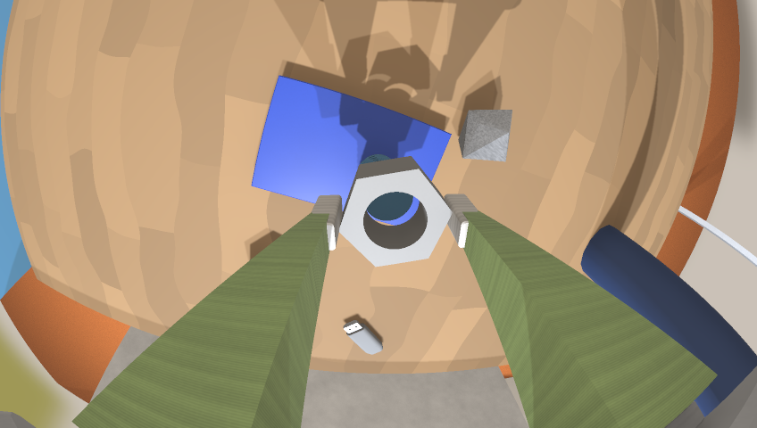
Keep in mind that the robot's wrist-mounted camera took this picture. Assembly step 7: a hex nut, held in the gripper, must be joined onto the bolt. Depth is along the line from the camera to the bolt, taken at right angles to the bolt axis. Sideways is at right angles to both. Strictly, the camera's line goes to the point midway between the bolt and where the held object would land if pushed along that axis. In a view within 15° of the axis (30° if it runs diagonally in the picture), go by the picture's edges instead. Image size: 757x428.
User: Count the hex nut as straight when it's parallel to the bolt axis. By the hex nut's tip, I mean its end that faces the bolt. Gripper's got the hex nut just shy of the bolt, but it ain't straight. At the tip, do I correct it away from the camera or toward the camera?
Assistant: Toward
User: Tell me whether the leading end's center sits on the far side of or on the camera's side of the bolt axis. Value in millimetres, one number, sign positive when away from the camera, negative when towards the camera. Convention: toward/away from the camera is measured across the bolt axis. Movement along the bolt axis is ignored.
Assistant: 1
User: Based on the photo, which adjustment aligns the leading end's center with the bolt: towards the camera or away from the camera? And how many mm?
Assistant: Towards, 1 mm
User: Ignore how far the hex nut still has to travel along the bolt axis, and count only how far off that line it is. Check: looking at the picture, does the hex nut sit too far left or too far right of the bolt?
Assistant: Too far right
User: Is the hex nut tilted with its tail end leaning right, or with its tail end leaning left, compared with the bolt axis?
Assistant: Left
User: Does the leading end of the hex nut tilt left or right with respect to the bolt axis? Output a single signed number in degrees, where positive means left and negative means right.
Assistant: -6
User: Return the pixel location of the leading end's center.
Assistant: [392, 201]
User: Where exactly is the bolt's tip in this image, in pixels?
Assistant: [388, 198]
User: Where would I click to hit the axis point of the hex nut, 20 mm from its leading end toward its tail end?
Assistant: [395, 221]
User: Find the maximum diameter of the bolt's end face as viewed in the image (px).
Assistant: 48 px
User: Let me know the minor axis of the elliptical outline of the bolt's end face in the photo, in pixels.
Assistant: 43 px
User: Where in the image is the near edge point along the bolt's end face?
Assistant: [379, 178]
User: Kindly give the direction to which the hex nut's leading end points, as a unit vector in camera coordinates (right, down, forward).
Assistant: [-0.02, -0.43, 0.90]
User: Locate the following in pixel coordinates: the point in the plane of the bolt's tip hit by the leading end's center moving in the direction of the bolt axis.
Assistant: [391, 199]
